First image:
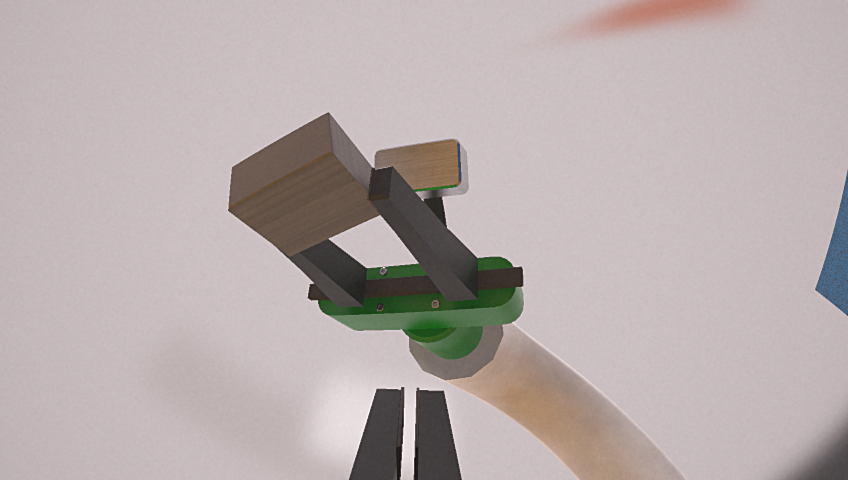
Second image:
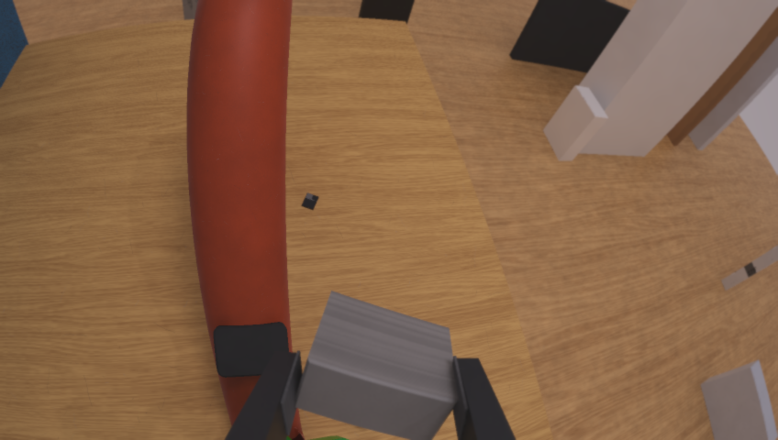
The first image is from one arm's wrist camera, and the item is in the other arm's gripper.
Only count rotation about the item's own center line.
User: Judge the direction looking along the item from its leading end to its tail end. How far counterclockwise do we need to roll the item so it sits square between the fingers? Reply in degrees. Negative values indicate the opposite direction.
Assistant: -17
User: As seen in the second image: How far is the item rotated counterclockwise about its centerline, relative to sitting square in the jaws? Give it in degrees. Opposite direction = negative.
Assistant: -17
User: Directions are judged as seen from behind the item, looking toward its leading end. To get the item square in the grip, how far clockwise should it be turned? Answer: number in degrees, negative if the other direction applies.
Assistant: -17
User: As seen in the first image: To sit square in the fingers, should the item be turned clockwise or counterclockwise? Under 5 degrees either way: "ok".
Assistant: Clockwise
